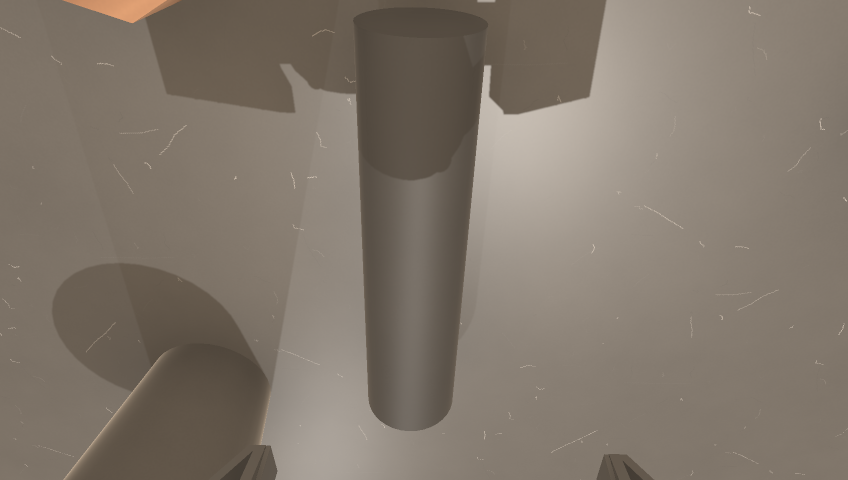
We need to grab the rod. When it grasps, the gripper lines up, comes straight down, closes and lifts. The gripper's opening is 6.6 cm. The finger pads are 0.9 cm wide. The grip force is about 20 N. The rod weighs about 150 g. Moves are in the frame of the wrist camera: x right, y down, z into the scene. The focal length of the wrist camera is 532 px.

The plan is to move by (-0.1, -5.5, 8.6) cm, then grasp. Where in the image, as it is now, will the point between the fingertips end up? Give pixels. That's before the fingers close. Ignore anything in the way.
(426, 212)

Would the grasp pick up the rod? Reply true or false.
true

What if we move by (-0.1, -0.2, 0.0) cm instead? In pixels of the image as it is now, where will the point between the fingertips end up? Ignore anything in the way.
(431, 450)

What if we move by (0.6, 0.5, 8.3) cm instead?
(448, 379)
